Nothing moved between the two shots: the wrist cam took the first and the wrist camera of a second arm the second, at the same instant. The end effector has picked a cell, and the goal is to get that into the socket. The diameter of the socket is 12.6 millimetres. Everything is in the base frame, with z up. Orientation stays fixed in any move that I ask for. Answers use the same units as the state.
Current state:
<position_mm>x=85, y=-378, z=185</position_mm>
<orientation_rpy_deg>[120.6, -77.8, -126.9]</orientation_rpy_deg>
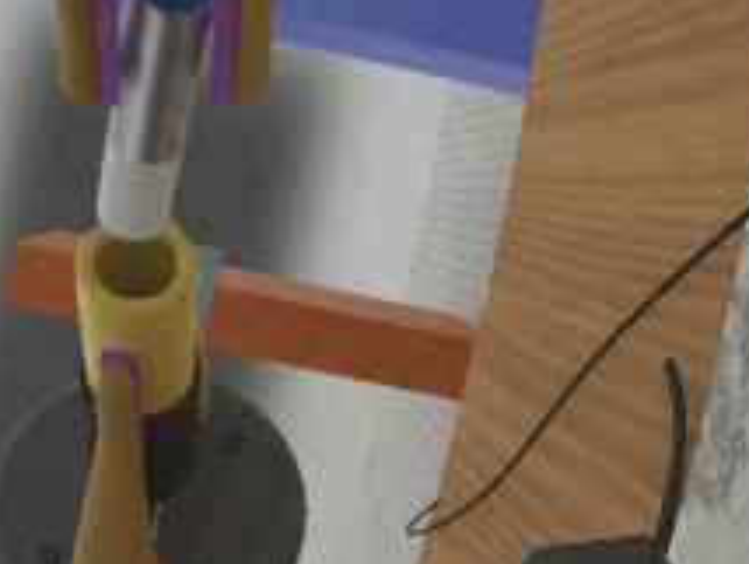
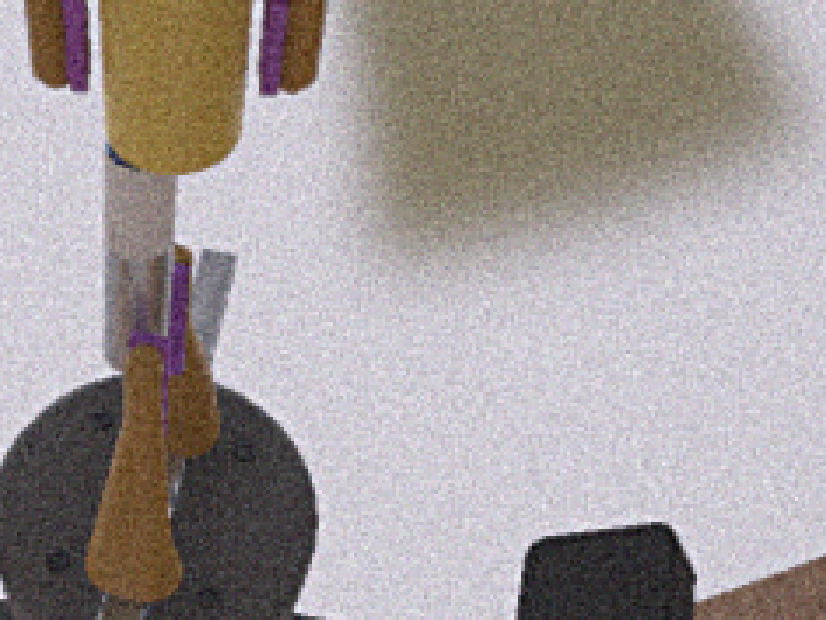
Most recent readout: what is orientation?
[120.6, -77.8, -126.9]
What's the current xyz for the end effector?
x=85, y=-378, z=185
